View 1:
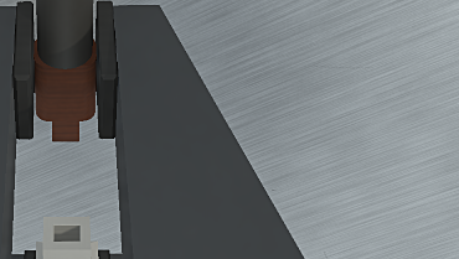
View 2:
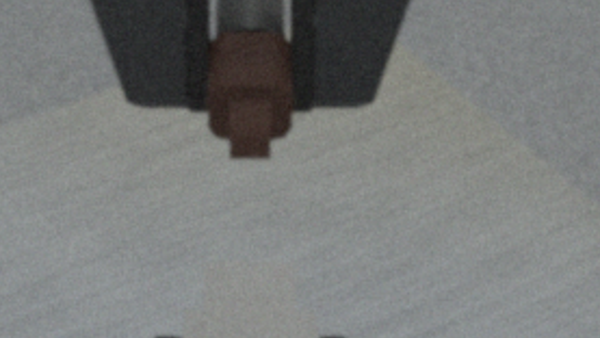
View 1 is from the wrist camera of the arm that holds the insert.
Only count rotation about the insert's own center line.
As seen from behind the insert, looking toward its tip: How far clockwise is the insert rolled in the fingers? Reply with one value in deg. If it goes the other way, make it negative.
0.0
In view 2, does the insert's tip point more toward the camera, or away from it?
Toward
